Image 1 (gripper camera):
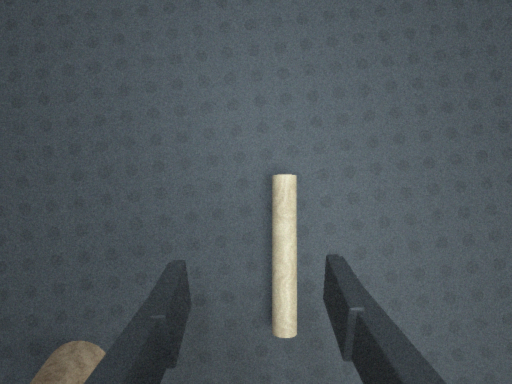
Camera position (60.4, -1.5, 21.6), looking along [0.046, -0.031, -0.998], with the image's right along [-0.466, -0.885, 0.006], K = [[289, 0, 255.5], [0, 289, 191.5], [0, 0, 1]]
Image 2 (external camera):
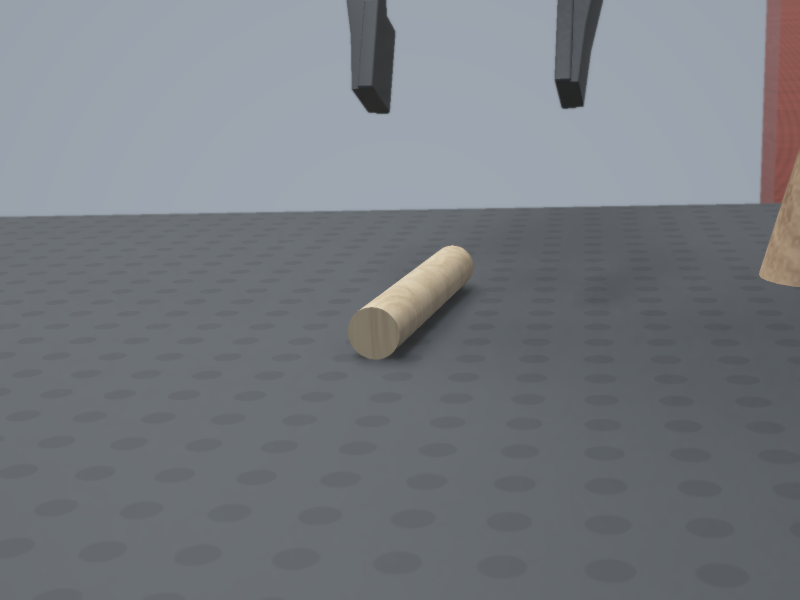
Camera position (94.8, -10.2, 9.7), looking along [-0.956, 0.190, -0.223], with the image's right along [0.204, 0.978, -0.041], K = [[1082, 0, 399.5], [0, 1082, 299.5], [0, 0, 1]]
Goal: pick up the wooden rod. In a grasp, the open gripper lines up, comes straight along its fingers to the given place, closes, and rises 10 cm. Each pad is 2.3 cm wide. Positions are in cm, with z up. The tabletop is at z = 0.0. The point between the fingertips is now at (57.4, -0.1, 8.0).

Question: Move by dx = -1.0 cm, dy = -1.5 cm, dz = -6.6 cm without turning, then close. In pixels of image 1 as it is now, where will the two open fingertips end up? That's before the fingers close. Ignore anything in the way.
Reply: (236, 261) and (327, 257)

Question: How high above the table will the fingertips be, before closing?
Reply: 1.4 cm

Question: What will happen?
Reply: It's held firmly, and lifts cleanly.

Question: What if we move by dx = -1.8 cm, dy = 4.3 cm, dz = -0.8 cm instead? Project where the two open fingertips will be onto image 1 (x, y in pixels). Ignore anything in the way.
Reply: (131, 353) and (261, 348)

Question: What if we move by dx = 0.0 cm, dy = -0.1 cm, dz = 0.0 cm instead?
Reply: (190, 281) and (326, 276)

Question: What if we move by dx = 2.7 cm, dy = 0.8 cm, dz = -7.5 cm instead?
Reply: (185, 227) and (271, 224)

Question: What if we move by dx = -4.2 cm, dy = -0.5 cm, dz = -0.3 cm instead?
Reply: (240, 357) and (374, 351)

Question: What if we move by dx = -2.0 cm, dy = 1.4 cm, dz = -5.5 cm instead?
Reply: (202, 297) and (299, 294)

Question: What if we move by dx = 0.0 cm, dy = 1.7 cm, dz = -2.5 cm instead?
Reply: (171, 285) and (286, 281)

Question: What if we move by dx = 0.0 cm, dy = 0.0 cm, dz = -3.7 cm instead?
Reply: (202, 266) and (309, 262)

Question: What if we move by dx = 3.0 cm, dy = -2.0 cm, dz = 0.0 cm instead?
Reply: (198, 205) and (332, 200)
